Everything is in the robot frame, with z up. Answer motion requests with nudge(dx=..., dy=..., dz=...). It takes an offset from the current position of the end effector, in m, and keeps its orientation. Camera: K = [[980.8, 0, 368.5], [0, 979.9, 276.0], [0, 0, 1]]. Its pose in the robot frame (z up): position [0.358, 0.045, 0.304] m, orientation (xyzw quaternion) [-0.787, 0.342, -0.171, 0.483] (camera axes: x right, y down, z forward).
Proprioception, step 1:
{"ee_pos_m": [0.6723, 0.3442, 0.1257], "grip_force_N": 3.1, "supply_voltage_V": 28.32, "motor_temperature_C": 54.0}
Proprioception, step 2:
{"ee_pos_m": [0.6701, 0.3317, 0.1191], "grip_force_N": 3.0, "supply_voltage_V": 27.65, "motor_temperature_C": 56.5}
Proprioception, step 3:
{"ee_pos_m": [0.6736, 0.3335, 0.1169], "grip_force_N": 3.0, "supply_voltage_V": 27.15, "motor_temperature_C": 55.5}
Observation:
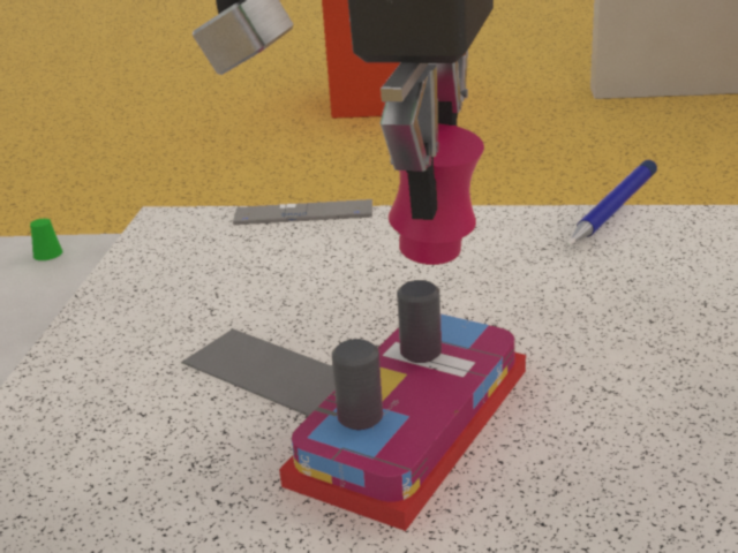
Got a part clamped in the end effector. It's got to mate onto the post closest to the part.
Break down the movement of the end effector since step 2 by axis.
[0.0035, 0.0018, -0.0022]
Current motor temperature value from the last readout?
55.5 C
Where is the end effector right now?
[0.6736, 0.3335, 0.1169]
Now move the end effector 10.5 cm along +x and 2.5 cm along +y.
nudge(dx=0.1050, dy=0.0250, dz=0.0000)
